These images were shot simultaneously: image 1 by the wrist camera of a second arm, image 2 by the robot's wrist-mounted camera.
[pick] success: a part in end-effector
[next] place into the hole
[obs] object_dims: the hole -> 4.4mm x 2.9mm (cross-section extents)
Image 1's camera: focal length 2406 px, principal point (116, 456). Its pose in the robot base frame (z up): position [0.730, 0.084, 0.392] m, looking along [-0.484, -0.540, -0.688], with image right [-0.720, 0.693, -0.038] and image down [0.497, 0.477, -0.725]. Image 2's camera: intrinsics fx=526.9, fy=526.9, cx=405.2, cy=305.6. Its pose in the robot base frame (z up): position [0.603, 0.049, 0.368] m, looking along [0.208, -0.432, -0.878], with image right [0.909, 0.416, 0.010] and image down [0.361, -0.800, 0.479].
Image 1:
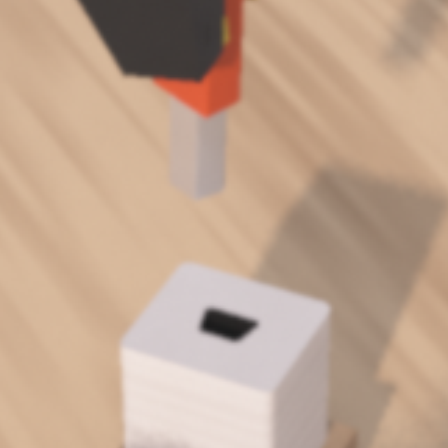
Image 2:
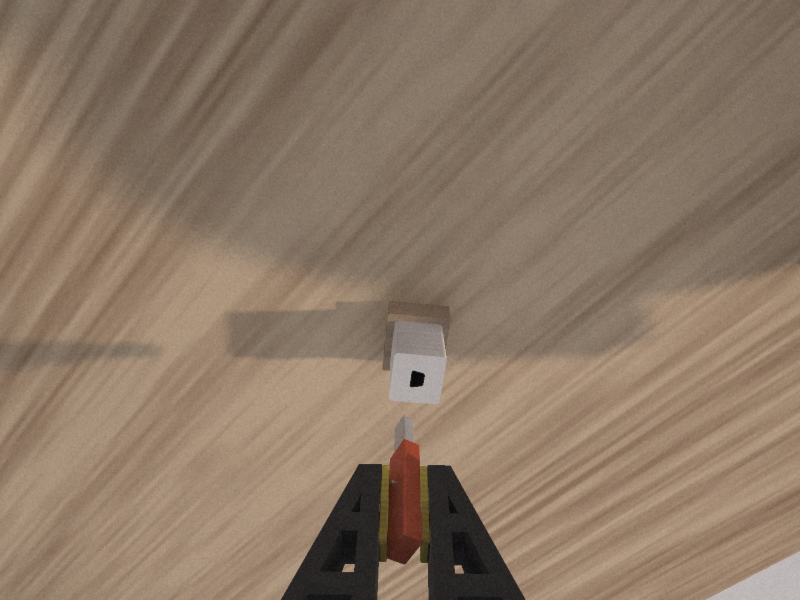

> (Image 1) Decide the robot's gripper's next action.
Turn the part 22° anticlockwise, as seen from its back end. Shift the part 0.22 cm to the right and 0.38 cm toward the viewer. Then push it straight in.
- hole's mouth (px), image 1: (226, 325)
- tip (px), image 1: (194, 184)
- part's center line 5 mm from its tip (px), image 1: (195, 127)
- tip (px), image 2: (404, 423)
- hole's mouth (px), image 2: (417, 379)
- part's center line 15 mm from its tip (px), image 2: (404, 480)
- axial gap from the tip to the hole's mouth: 1.00 cm
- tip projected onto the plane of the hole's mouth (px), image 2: (404, 392)
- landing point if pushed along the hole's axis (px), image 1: (196, 292)
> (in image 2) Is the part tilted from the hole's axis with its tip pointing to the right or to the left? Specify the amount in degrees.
0°
